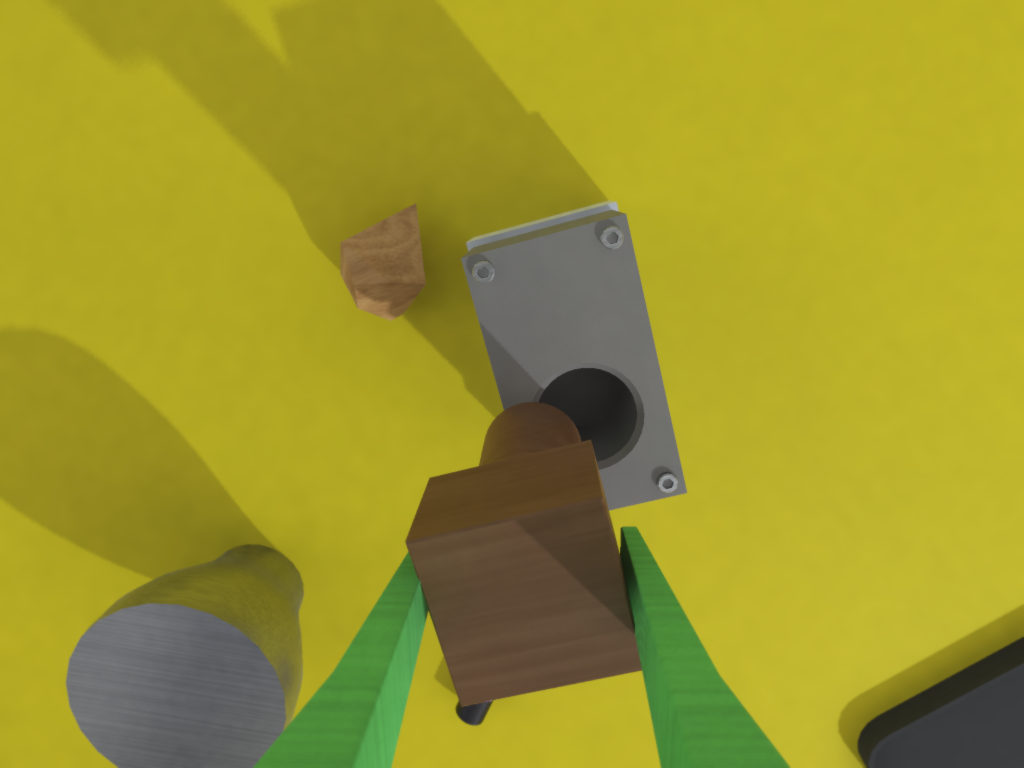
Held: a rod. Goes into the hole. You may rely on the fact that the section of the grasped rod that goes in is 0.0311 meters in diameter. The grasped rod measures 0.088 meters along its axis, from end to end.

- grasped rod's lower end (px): [532, 448]
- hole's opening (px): [586, 418]
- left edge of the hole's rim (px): [536, 422]
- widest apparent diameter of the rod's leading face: 98 px
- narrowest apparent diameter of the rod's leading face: 91 px
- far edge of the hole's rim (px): [590, 465]
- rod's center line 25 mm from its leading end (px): [531, 480]
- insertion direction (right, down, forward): [0.04, -0.27, 0.96]
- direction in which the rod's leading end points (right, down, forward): [0.04, -0.27, 0.96]
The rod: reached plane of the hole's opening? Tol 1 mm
yes
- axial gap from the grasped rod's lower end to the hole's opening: 0.1 mm
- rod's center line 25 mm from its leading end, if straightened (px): [531, 480]
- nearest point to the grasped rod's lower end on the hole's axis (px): [586, 418]
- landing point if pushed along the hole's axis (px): [532, 448]
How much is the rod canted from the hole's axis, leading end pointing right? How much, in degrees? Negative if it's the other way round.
0
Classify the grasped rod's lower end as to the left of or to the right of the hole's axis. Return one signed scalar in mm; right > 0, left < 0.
-17.8
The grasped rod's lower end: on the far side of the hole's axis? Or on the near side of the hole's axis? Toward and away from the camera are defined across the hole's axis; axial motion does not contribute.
far side
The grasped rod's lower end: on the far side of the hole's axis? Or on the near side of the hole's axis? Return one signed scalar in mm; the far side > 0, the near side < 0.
+8.7
